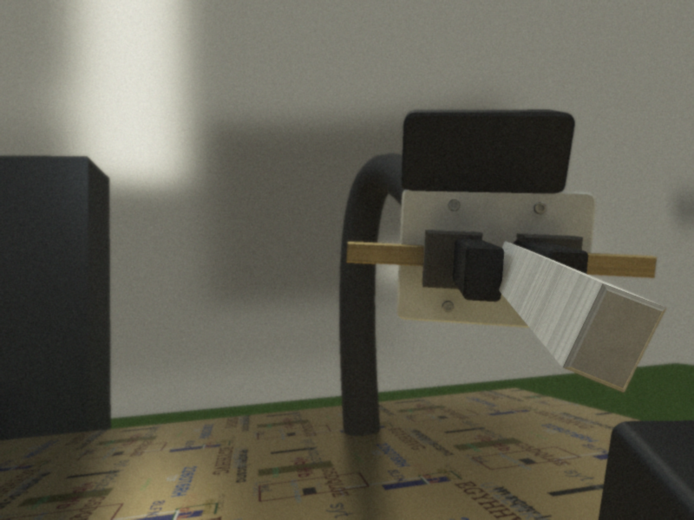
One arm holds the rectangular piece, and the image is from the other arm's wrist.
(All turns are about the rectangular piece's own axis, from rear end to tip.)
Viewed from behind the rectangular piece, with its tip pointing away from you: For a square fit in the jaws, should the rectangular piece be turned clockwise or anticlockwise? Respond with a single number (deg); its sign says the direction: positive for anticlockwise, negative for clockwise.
-19

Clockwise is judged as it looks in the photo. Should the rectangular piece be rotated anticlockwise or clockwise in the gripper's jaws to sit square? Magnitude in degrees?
anticlockwise, 19°

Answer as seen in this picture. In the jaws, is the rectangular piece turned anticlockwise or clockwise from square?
clockwise

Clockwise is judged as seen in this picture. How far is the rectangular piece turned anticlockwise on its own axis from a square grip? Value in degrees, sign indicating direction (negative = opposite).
-19
